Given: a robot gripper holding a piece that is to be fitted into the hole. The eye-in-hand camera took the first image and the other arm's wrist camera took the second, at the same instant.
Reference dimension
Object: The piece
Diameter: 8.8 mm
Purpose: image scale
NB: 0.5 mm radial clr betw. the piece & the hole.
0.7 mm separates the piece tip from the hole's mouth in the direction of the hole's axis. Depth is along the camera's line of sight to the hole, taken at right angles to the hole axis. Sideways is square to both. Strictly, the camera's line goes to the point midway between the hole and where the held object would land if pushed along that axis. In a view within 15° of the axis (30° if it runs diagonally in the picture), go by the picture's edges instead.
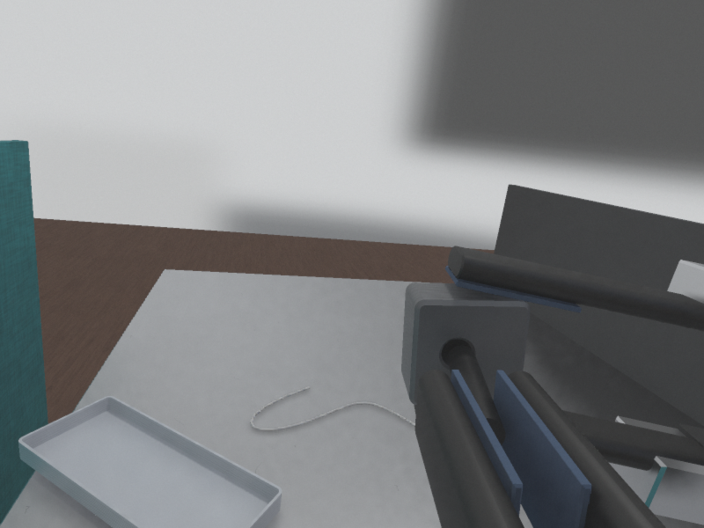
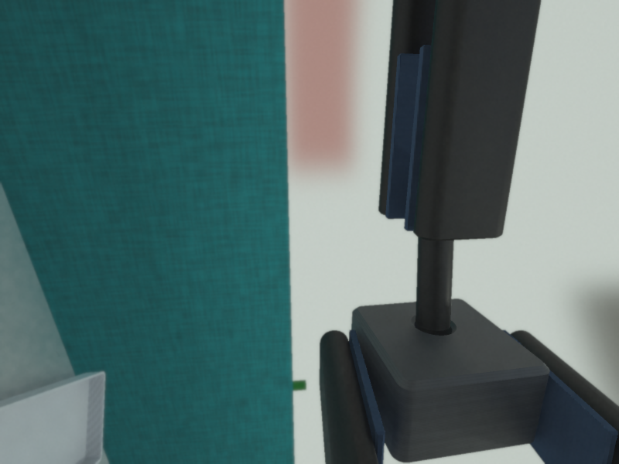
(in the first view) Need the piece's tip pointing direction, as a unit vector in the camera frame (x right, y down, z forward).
[0.12, -0.23, 0.97]
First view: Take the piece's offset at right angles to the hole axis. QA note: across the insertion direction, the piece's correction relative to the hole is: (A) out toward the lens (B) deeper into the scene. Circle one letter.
A
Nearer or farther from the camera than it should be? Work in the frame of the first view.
farther
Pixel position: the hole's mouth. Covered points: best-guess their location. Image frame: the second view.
(433, 323)
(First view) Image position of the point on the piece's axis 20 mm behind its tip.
(472, 391)
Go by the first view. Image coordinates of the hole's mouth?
(457, 354)
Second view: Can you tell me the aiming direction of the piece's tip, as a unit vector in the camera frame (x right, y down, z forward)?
[0.02, 0.99, 0.16]
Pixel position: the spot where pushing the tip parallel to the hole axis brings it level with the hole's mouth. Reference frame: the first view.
(460, 357)
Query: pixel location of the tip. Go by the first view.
(461, 358)
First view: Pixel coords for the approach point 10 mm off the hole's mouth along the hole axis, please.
(466, 369)
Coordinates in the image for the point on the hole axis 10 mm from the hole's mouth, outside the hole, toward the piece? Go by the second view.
(437, 289)
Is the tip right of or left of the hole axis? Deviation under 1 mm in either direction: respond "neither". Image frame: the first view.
neither
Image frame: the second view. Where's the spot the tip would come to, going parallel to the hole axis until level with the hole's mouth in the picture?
(432, 326)
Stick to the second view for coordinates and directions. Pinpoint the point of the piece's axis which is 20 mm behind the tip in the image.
(435, 250)
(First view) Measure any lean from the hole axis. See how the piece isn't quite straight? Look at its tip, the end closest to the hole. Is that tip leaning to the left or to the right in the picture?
Right
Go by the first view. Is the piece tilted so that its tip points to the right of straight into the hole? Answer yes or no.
yes
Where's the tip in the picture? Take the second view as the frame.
(432, 323)
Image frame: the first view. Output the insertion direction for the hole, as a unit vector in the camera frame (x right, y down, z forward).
[-0.01, -0.23, 0.97]
